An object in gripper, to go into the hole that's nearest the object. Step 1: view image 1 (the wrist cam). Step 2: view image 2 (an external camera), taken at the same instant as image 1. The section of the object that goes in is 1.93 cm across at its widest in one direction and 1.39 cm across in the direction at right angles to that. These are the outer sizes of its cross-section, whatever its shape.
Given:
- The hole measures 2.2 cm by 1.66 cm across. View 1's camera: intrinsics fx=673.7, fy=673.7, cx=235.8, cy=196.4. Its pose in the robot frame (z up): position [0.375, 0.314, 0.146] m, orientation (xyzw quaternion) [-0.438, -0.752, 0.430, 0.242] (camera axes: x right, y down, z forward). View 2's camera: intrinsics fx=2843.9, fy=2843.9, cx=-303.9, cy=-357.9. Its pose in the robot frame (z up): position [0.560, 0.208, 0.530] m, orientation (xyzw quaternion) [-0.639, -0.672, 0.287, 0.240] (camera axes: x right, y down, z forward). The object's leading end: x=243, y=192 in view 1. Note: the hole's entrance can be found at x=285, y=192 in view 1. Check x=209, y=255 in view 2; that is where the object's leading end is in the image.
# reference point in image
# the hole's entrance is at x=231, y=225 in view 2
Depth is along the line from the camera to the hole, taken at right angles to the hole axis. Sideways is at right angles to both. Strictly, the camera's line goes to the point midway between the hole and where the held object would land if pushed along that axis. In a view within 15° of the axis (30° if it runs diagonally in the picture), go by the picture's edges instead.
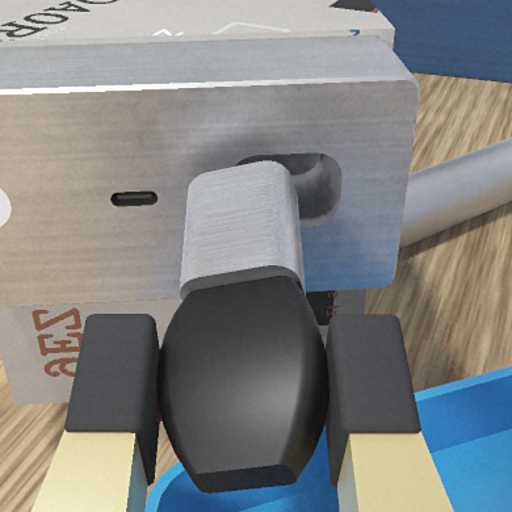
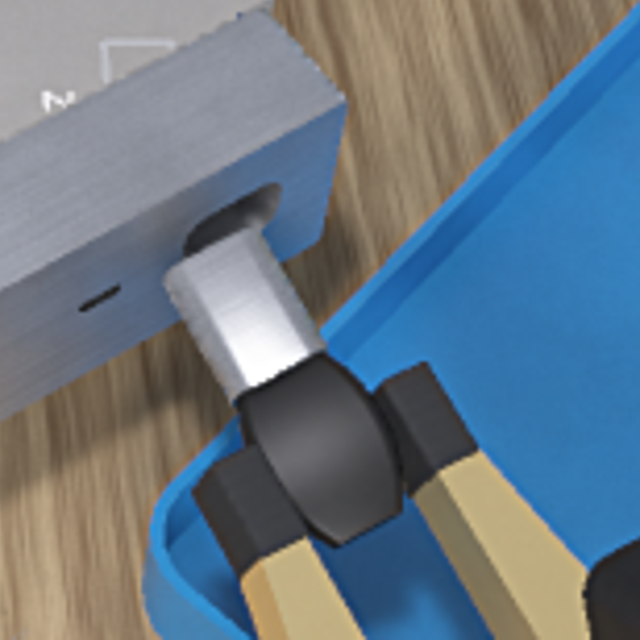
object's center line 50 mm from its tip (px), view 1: x=243, y=454
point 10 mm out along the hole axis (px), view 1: x=292, y=220
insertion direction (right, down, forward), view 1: [-0.06, -0.51, 0.86]
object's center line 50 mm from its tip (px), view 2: x=358, y=512
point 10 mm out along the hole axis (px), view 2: x=265, y=266
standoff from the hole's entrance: 0.004 m
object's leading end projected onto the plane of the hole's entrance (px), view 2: x=195, y=238
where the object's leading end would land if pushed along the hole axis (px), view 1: x=241, y=181

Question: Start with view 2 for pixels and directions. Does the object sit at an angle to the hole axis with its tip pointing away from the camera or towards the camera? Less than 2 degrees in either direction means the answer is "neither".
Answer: towards

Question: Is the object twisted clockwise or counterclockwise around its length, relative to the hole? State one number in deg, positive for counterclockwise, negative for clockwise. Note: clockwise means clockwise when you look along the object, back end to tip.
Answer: 15

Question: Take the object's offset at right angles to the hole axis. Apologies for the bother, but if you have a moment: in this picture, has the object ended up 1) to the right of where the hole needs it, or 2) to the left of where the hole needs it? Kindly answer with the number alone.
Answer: 2

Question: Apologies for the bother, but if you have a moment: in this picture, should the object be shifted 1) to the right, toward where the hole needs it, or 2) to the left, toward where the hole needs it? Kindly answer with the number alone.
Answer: 1

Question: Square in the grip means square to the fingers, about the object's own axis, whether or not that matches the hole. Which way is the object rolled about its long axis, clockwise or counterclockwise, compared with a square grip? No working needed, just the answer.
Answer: counterclockwise

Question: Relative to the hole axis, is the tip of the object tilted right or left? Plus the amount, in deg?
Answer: right, 9 degrees

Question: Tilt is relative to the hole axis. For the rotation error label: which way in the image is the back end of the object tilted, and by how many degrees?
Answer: Left, 9°

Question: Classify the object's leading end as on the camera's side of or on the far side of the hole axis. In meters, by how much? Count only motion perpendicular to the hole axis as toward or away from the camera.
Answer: camera's side, 0.006 m

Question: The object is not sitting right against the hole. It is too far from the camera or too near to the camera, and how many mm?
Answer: Too near to the camera, by 6 mm.

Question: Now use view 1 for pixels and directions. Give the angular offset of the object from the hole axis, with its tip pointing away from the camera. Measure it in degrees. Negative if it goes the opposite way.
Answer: -13

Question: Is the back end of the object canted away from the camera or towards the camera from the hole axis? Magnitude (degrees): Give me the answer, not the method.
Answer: away, 13 degrees
